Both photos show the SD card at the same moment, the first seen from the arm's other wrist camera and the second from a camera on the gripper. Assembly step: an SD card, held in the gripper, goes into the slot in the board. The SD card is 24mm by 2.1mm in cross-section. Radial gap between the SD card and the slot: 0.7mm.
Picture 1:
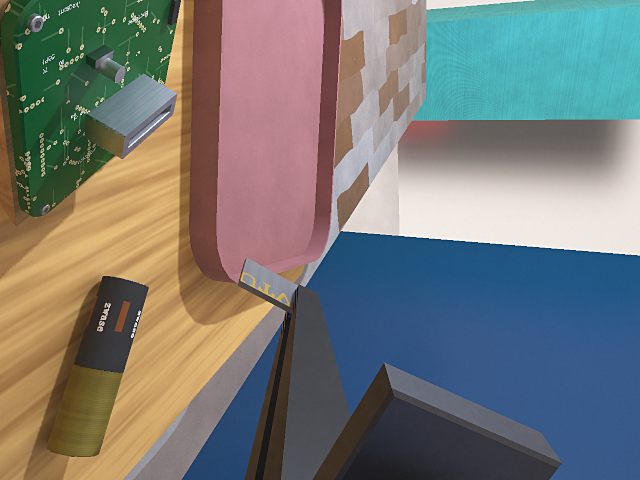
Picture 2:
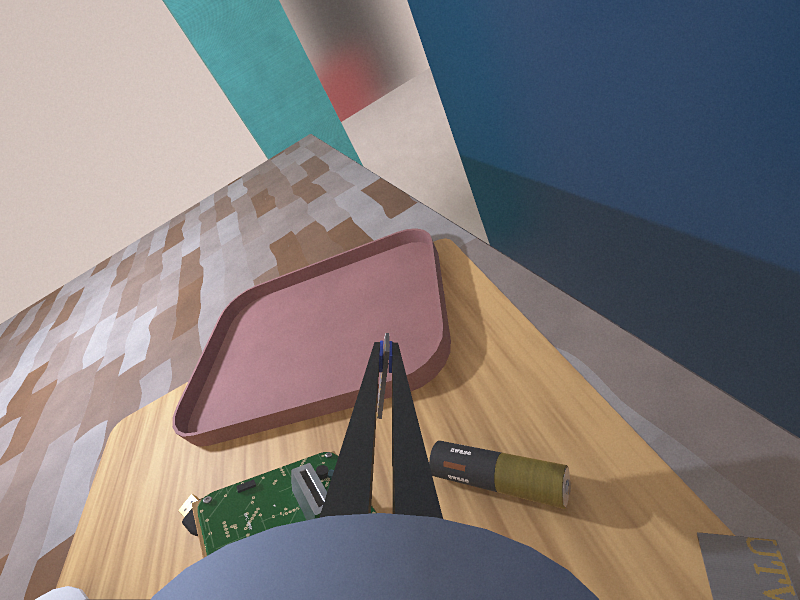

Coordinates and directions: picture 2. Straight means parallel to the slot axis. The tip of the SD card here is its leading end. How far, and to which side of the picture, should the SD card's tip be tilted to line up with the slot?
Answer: 2° to the right
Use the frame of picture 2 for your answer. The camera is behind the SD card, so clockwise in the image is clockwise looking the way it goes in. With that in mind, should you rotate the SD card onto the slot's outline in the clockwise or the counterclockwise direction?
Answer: Rotate it in the counterclockwise direction.
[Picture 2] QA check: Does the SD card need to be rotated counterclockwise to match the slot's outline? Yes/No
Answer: Yes
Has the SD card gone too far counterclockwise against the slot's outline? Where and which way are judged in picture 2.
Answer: No
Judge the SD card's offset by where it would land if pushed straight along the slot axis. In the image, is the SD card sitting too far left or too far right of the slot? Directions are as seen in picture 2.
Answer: Right
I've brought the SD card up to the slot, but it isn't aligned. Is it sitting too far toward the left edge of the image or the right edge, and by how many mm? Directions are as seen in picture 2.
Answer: The right edge, 31 mm
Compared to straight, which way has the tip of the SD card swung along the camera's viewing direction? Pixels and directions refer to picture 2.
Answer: Toward the camera
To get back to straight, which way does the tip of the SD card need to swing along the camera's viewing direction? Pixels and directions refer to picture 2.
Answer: Away from the camera
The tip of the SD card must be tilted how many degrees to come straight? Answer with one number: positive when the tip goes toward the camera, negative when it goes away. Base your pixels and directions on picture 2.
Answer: -7°
